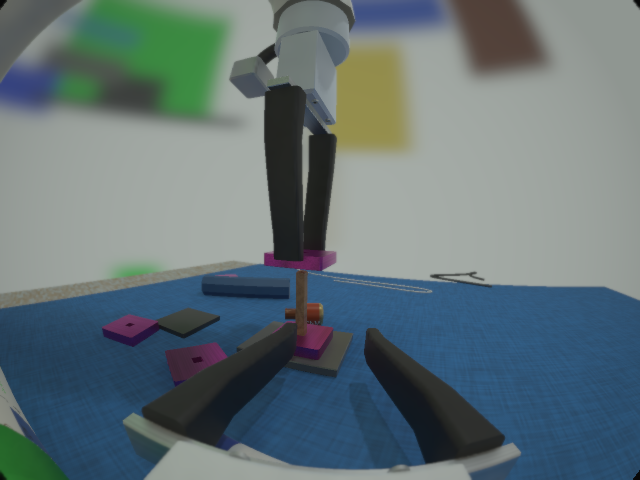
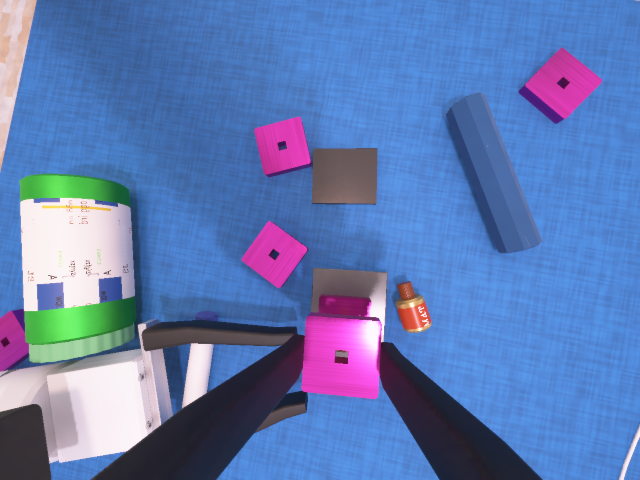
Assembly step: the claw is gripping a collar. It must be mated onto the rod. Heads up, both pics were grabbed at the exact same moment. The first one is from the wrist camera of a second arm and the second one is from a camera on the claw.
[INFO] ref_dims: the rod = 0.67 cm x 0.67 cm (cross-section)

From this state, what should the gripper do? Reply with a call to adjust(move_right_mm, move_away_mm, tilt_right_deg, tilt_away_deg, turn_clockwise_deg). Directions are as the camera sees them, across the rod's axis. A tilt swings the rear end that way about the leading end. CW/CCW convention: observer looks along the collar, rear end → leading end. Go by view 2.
adjust(0.0, -0.1, 0, 0, 0)
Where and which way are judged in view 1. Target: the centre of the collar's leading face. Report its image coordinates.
(302, 264)
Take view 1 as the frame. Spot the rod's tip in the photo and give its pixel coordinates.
(302, 270)
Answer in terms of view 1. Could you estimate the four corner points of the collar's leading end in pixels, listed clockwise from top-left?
(262, 265), (288, 258), (336, 262), (321, 271)
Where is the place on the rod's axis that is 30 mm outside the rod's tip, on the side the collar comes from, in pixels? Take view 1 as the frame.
(302, 229)
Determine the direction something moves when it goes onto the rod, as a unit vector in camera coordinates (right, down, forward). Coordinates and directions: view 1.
[-0.03, 1.00, 0.06]
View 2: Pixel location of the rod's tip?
(342, 347)
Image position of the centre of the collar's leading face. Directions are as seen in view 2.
(341, 350)
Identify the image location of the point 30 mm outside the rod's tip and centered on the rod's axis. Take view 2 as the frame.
(340, 370)
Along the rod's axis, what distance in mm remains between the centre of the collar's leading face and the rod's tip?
4.9 mm
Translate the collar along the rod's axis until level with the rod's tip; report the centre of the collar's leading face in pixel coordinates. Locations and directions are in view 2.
(342, 347)
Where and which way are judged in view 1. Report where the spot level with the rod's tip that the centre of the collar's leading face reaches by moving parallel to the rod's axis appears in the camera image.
(302, 270)
